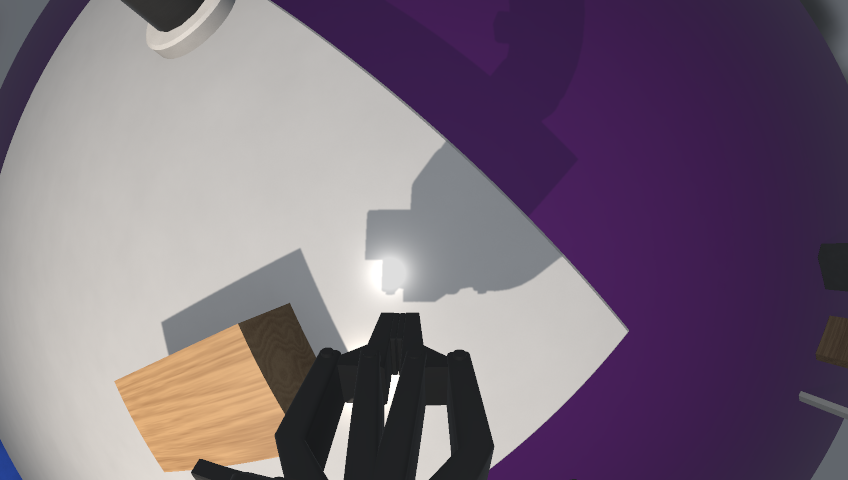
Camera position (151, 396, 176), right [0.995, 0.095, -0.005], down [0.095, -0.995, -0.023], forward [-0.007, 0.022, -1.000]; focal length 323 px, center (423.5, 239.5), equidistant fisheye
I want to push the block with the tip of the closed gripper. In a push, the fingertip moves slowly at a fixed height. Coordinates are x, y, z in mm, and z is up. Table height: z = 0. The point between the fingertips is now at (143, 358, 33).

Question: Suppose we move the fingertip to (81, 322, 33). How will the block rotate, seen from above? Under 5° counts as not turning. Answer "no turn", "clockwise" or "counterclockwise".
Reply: no turn

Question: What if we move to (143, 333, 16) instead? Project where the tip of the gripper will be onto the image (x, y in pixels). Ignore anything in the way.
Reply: (399, 366)

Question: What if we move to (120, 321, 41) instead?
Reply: (343, 402)

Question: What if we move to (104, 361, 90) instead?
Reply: (259, 348)

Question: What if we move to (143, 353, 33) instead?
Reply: (399, 340)

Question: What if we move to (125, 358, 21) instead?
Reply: (366, 319)
